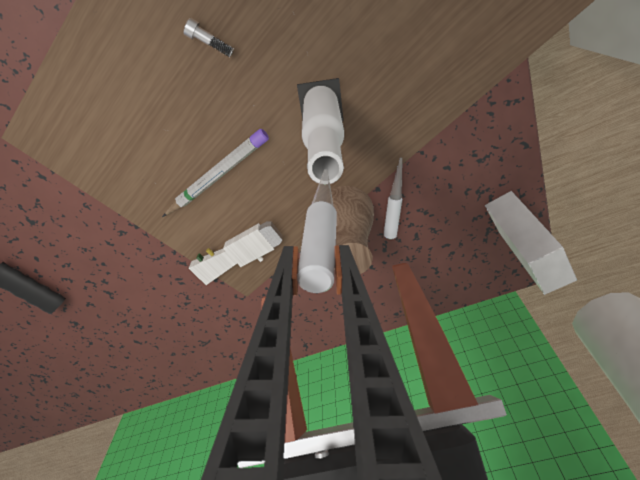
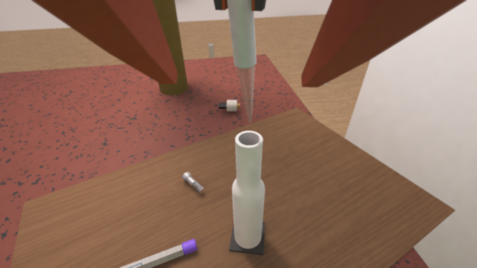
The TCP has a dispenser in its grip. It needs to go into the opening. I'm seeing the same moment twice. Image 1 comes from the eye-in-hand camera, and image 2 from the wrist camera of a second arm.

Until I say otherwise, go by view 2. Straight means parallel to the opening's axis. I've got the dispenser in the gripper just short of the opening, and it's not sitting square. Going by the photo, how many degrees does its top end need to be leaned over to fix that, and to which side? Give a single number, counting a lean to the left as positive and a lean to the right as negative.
-5°
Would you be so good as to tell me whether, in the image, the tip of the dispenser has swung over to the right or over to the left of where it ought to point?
It has swung 5° over to the right.
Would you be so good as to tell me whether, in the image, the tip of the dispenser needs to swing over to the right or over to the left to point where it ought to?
It needs to swing 5° over to the left.
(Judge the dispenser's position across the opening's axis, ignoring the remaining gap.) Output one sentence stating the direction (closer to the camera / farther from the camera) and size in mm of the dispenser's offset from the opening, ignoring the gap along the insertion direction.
The dispenser is 3.6 mm farther from the camera.
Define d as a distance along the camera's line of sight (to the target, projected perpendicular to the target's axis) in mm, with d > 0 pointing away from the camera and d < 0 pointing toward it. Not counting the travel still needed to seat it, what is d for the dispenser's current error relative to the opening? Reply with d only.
3.6
